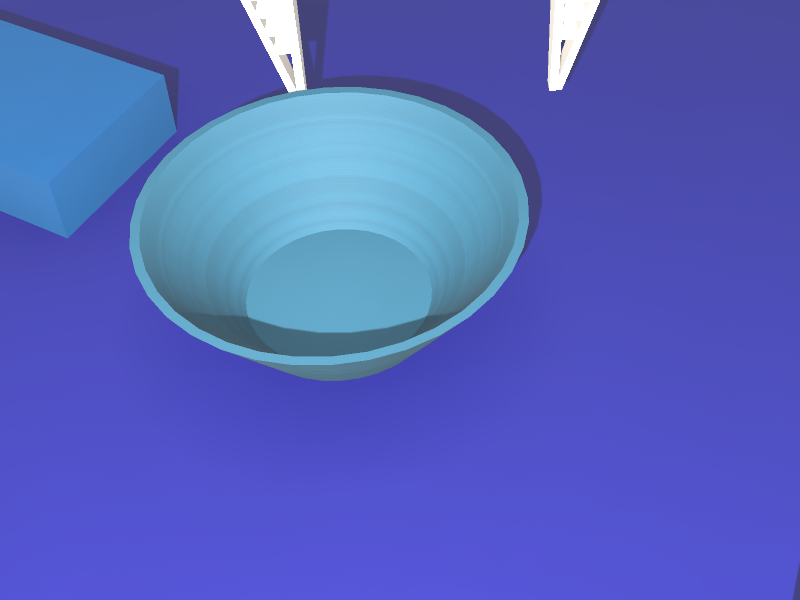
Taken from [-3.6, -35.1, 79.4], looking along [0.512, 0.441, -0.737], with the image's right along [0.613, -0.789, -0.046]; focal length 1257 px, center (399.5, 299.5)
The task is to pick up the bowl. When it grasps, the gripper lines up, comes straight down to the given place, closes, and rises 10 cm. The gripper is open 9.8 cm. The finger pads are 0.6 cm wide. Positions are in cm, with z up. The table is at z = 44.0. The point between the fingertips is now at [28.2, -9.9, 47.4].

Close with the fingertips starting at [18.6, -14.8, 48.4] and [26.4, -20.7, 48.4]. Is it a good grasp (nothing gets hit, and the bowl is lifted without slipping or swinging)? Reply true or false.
false
